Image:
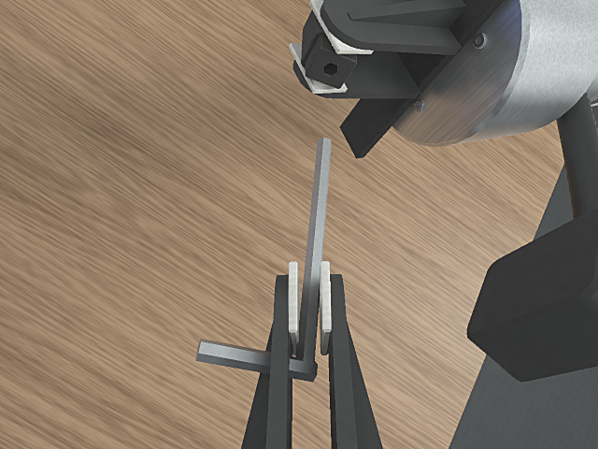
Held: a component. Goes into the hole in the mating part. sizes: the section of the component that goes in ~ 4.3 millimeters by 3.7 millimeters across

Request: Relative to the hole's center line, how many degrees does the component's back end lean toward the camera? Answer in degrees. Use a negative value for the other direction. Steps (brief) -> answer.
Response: Tip at (324, 141)
50 mm back along its center line: (309, 312)
If it were straight, that would be at (323, 315)
The difference has a component of 2.1 px toward the camera
At about 1.45 px/mm, that's 2.1 / 1.45 = 1.4 mm
Its back end leans asin(1.4 / 50) = 2° that way, so its tip points away from the camera
Final answer: 2
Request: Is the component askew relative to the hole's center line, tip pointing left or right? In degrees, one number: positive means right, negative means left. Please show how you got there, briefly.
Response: Tip at (324, 141)
50 mm back along its center line: (309, 312)
If it were straight, that would be at (323, 315)
The difference has a component of 13.8 px left
At about 4.56 px/mm, that's 13.8 / 4.56 = 3.0 mm
Its back end leans asin(3.0 / 50) = 3° that way, so its tip points right
Final answer: 3
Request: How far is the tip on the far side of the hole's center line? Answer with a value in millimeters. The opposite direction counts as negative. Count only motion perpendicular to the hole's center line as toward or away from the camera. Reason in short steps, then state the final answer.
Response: Tip at (324, 141), hole at (330, 69)
Gap along the axis ≈ 31.2 mm
Pushed straight in, it lands at (325, 66)
Its miss has a component of 3.5 px toward the camera
Scale that way ≈ 2.59 px/mm
Offset = 3.5 / 2.59 = 1.4 mm
Final answer: -1.4
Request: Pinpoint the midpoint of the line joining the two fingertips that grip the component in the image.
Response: (309, 279)
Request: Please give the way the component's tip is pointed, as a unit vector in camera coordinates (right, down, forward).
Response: [0.10, -0.85, 0.52]
